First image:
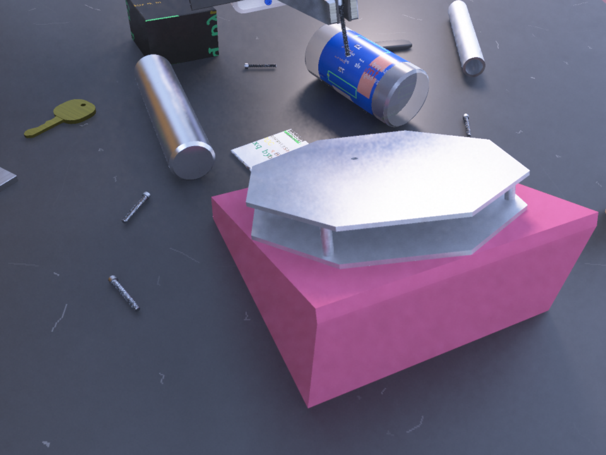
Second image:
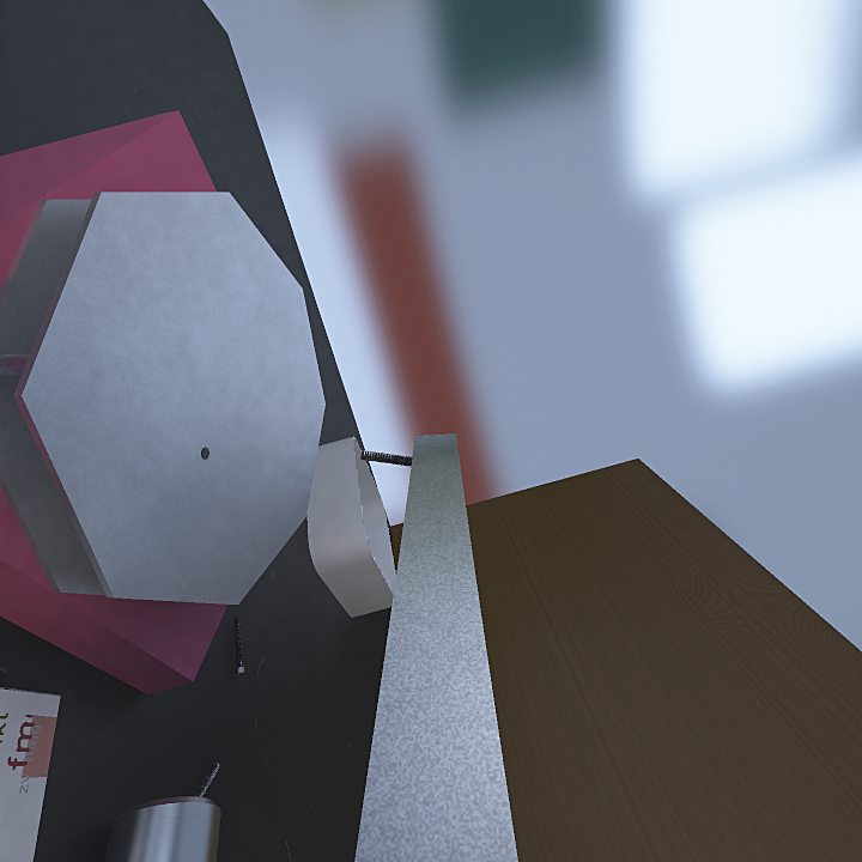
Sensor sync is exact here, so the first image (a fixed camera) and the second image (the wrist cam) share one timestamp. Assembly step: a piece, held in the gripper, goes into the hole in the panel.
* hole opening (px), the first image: (354, 158)
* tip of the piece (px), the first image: (348, 56)
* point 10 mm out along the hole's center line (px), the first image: (353, 140)
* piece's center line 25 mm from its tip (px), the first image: (339, 3)
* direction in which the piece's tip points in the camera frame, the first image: [0.19, 0.92, 0.33]
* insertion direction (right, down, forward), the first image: [0.11, 0.91, 0.40]
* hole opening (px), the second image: (205, 453)
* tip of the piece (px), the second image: (361, 454)
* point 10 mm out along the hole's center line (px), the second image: (232, 453)
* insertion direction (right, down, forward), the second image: [-0.97, 0.00, 0.24]
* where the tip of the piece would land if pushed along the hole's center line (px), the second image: (203, 452)
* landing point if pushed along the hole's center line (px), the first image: (355, 158)
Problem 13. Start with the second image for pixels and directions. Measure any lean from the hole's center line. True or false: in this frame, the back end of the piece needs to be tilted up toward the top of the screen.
True
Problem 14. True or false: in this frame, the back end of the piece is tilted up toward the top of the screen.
False
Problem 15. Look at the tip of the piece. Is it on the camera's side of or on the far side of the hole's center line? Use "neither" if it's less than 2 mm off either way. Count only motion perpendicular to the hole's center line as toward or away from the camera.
neither
